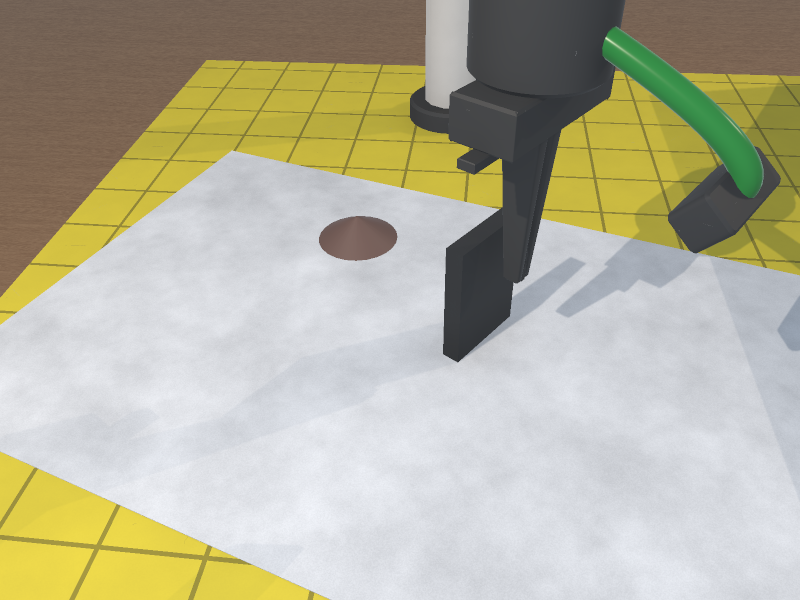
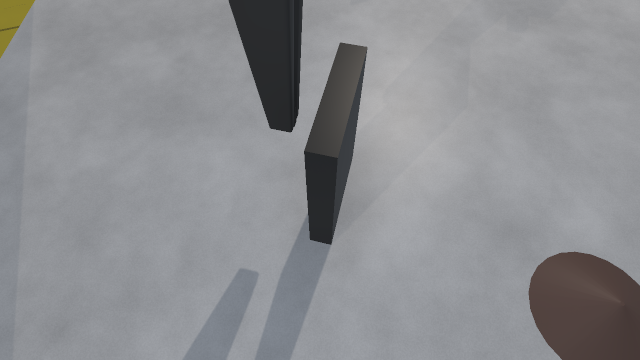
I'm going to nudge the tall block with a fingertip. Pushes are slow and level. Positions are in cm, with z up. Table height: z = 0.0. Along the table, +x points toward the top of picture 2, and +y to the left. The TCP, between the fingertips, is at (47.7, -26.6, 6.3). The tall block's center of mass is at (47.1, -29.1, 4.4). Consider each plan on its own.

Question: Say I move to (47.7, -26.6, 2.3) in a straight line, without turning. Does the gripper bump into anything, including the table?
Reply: No

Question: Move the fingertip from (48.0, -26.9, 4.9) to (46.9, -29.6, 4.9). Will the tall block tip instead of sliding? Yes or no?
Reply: Yes

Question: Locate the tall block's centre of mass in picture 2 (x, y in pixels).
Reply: (335, 155)

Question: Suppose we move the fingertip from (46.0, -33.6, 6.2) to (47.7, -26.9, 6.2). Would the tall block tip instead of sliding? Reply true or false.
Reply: true

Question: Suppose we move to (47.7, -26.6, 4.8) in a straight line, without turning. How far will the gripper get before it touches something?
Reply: All the way

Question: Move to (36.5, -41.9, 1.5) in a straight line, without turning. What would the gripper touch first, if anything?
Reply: The tall block
